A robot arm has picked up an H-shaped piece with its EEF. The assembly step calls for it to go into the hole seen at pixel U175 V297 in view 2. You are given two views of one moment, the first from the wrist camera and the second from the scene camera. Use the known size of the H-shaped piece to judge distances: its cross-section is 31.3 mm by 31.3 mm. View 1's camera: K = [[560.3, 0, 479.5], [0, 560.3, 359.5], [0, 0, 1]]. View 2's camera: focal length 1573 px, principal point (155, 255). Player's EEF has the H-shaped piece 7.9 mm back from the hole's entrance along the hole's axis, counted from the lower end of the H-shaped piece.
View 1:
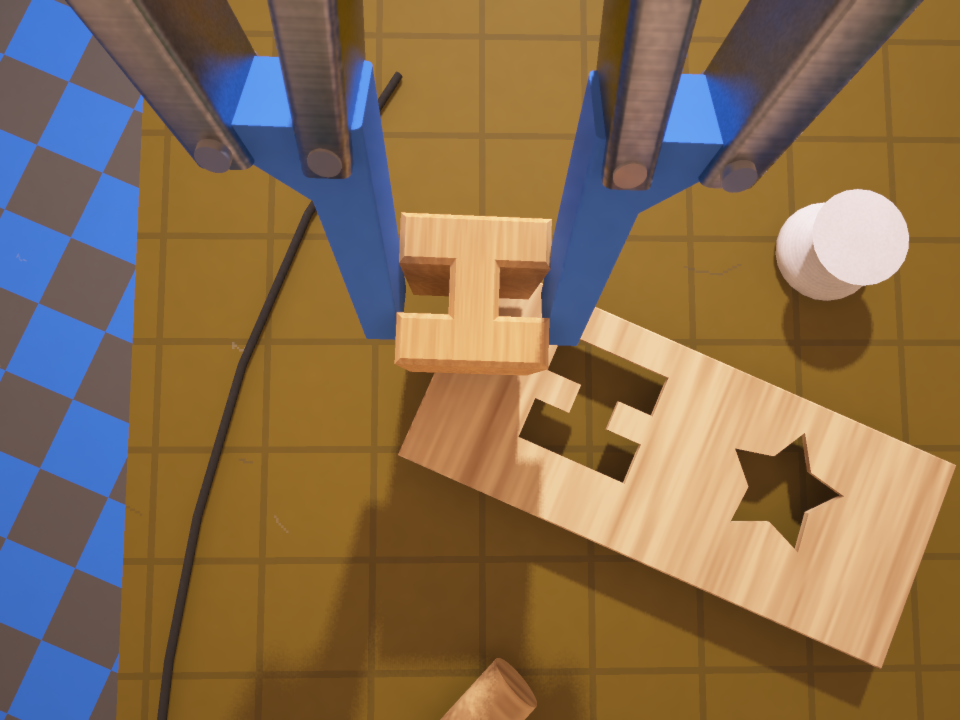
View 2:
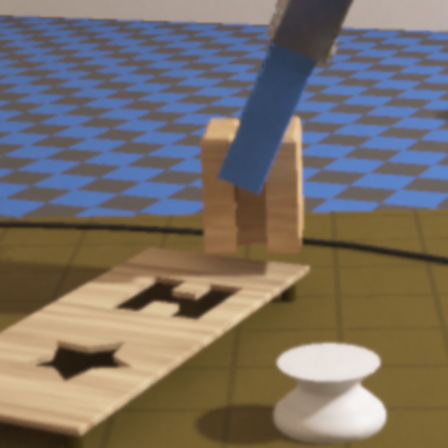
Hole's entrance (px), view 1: (594, 407)
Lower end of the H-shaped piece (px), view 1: (470, 316)
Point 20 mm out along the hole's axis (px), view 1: (611, 408)
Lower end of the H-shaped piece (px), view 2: (255, 240)
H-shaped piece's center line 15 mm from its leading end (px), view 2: (253, 198)
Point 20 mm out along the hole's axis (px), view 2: (172, 237)
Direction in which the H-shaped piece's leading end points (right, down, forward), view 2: [0.05, 0.95, 0.31]
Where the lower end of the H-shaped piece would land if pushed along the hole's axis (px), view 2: (255, 262)
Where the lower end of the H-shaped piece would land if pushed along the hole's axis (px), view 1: (470, 320)
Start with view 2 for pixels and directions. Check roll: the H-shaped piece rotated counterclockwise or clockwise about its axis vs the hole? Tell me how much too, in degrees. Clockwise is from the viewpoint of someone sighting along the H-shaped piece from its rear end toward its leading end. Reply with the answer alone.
Counterclockwise, 21.9°
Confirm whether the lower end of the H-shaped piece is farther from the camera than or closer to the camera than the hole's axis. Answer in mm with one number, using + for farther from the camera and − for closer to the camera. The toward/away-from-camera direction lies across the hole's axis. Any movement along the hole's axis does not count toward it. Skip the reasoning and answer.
+34
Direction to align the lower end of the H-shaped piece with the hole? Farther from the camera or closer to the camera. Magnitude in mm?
Closer, 34 mm
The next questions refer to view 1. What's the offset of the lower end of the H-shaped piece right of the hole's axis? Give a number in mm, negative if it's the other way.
-35
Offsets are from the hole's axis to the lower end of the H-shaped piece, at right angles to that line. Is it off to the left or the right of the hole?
left
